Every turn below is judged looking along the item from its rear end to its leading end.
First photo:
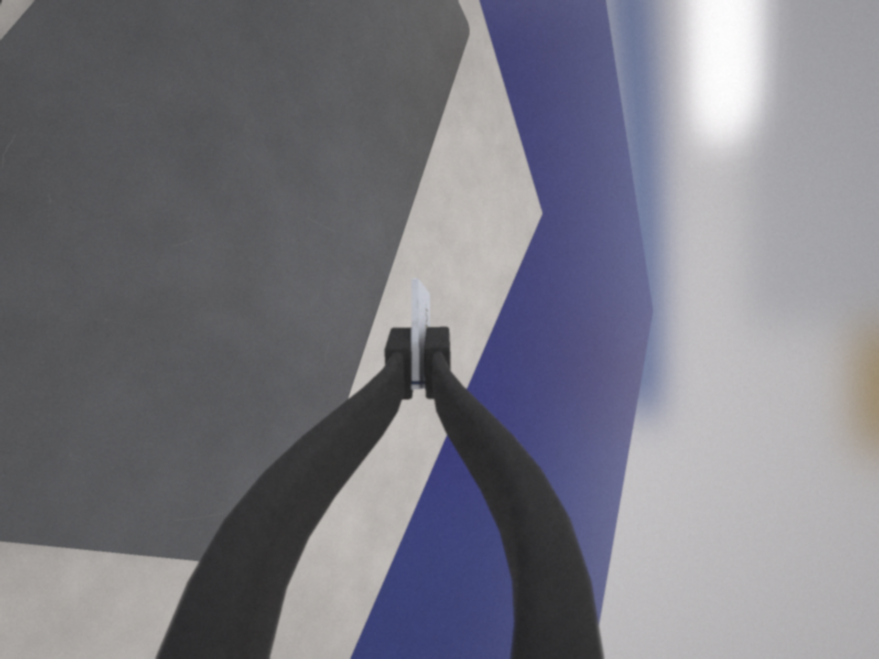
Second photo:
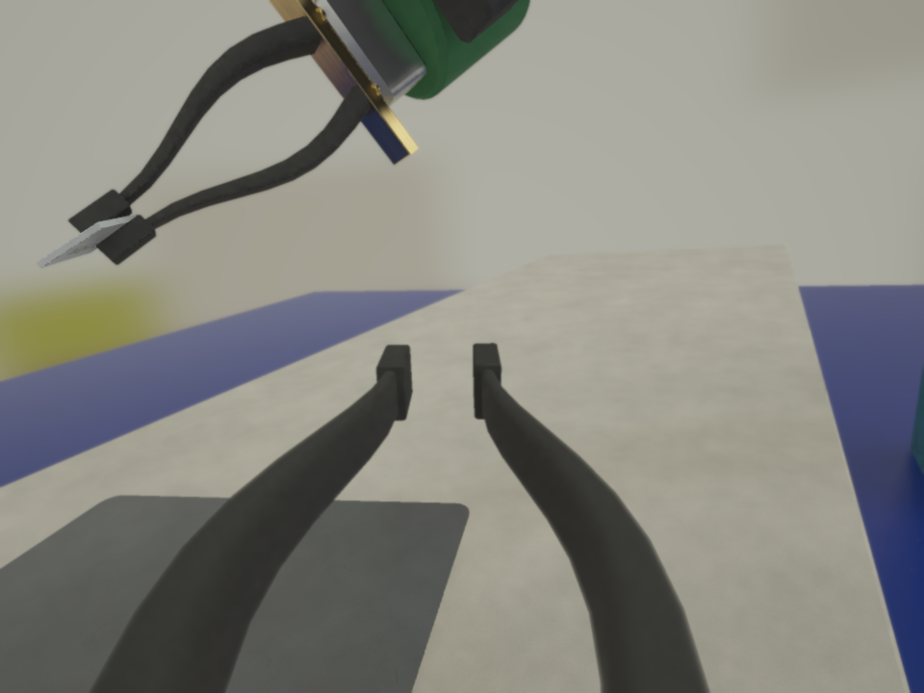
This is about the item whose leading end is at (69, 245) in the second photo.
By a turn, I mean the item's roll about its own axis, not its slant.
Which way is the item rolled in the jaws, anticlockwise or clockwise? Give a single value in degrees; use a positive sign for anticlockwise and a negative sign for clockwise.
6
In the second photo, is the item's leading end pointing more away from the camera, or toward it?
toward
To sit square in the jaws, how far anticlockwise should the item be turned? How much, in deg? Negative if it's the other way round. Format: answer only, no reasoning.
-6
